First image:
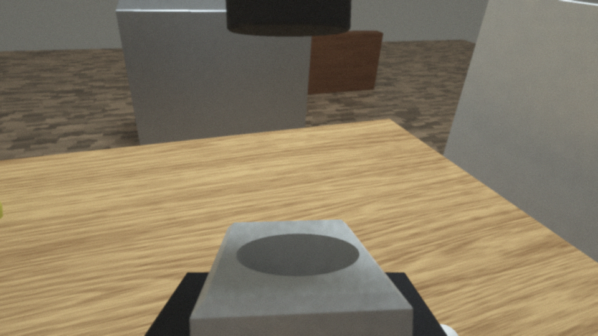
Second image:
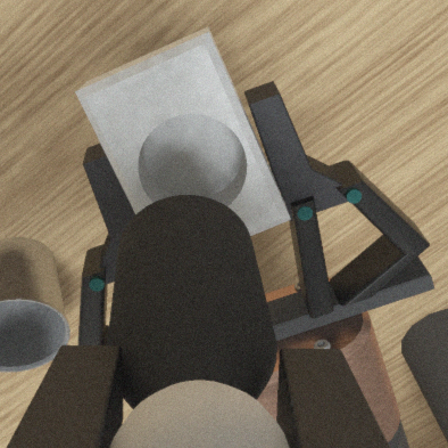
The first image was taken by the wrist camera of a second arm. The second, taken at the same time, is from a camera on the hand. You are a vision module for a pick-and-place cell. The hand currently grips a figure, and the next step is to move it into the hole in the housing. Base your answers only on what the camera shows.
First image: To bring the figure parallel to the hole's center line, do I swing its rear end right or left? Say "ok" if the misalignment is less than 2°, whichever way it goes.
ok

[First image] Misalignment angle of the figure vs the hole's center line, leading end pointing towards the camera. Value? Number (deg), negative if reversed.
-9

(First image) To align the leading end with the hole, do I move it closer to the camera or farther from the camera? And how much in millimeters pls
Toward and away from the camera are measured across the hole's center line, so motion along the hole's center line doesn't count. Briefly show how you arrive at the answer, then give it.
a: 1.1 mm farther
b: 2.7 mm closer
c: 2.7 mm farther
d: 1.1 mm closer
The first image: leading end at (288, 31), hole at (297, 251)
The second image: leading end at (185, 254), hole at (192, 167)
Let g be the gap along the axis, d the offset away from the first image's camera, and s the offset to the right in the first image
s ≈ -1.5 mm
In the first image it looks 47.0 mm out along the axis: 0.94 g + 0.33 d = 47.0
In the second image it looks 17.2 mm out along the axis: 0.28 g - 0.87 d - 0.4 s = 17.2
Solving: g = 50.9 mm, d = -2.7 mm
Final answer: c

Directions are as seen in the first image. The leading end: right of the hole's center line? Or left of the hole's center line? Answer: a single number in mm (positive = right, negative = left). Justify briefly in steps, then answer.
Leading end at (288, 31), hole at (297, 251)
Gap along the axis ≈ 50.9 mm
Pushed straight in, it lands at (291, 255)
Its miss has a component of 6.1 px left
Scale that way ≈ 4.19 px/mm
Offset = 6.1 / 4.19 = 1.5 mm
Final answer: -1.5

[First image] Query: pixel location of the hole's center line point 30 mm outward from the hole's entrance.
(296, 127)

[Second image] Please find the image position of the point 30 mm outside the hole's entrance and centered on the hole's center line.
(189, 204)

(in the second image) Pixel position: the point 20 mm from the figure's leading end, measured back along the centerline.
(189, 316)

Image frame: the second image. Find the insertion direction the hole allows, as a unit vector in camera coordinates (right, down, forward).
[0.01, -0.24, 0.97]

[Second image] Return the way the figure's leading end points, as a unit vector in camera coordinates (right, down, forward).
[-0.05, -0.37, 0.93]

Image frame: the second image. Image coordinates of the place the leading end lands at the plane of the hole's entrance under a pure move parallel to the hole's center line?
(191, 178)

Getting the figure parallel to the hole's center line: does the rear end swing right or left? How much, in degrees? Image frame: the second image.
4° left

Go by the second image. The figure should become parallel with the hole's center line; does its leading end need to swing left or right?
right
